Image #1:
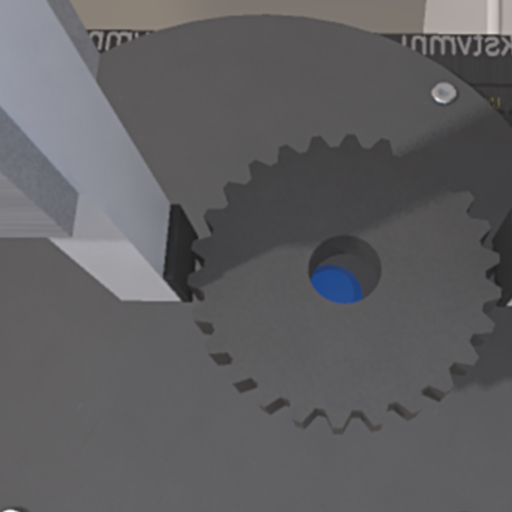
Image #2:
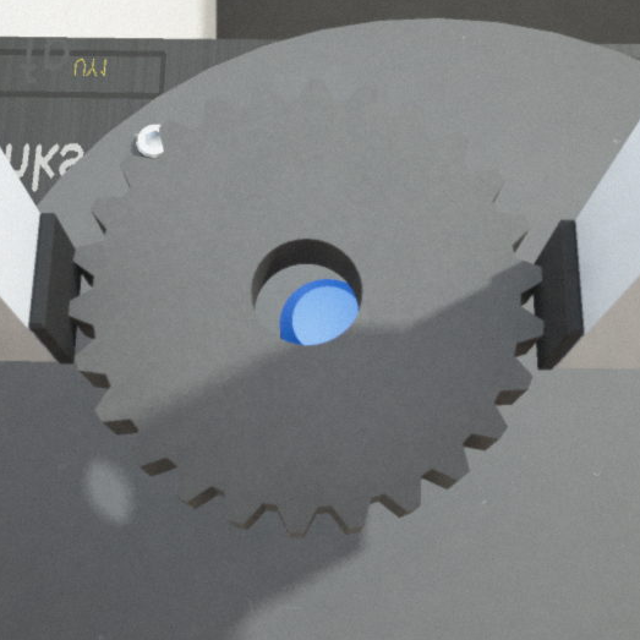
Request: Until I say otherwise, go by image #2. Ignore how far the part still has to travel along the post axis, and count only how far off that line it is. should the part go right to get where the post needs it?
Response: yes

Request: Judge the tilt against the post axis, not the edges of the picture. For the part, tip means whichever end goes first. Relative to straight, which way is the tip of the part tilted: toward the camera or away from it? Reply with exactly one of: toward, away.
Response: away
